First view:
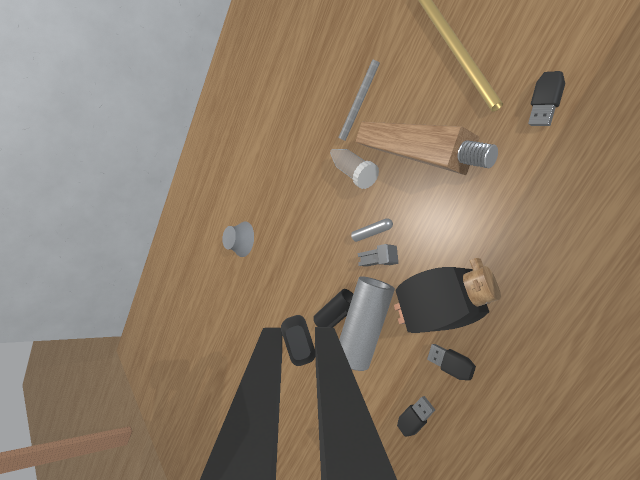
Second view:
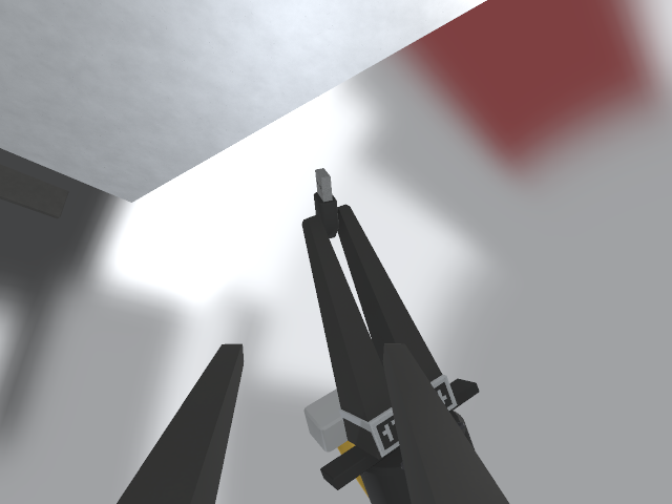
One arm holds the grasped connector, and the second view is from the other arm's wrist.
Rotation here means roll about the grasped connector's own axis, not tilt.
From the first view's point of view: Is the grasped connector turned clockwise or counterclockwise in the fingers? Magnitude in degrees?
18 degrees counterclockwise
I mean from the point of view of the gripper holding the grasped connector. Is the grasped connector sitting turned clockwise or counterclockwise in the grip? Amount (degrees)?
18 degrees counterclockwise
